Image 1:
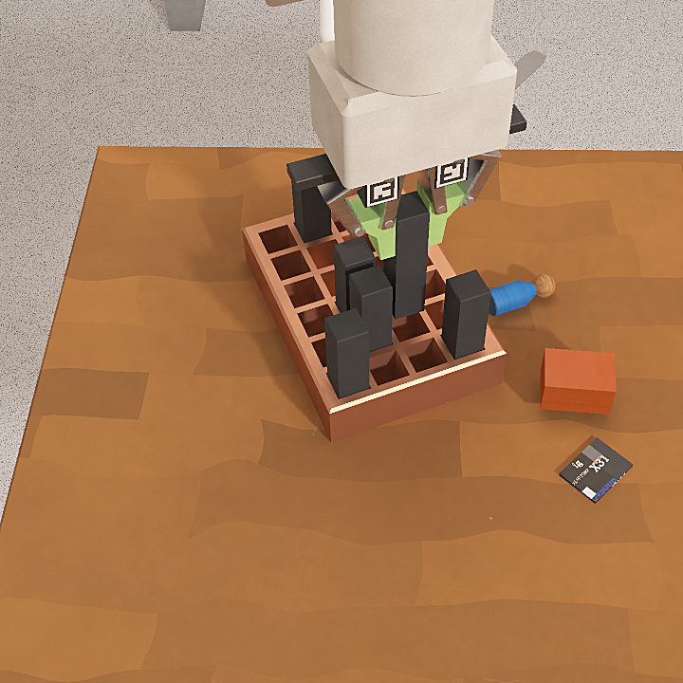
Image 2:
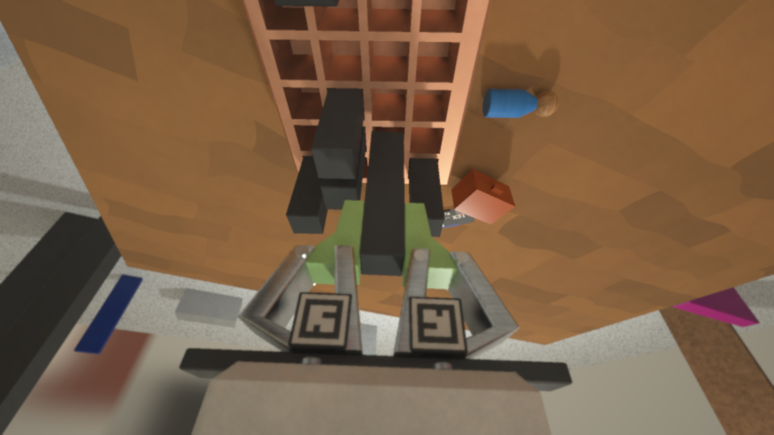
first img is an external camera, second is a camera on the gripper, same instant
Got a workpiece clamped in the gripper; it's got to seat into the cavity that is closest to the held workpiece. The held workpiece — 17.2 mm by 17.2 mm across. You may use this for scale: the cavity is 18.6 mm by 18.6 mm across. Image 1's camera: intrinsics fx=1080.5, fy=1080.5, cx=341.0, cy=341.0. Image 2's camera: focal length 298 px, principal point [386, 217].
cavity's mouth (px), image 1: [408, 325]
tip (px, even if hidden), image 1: [403, 304]
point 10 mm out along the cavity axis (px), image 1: [408, 313]
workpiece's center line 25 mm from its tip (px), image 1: [404, 274]
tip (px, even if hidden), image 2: [387, 144]
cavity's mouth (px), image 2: [388, 140]
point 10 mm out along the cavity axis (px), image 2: [387, 151]
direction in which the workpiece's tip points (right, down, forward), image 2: [0.03, -0.79, 0.62]
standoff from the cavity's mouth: 11.2 mm
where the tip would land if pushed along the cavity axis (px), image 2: [387, 131]
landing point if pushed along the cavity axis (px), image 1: [403, 317]

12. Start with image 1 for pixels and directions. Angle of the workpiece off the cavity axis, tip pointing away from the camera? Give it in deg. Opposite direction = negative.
0

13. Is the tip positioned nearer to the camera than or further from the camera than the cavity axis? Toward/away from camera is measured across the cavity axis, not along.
further

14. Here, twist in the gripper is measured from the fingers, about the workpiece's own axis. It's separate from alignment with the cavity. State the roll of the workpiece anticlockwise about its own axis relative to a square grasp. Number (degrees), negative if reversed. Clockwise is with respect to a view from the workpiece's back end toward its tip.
0

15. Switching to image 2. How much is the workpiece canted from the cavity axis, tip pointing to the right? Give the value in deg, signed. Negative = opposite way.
0
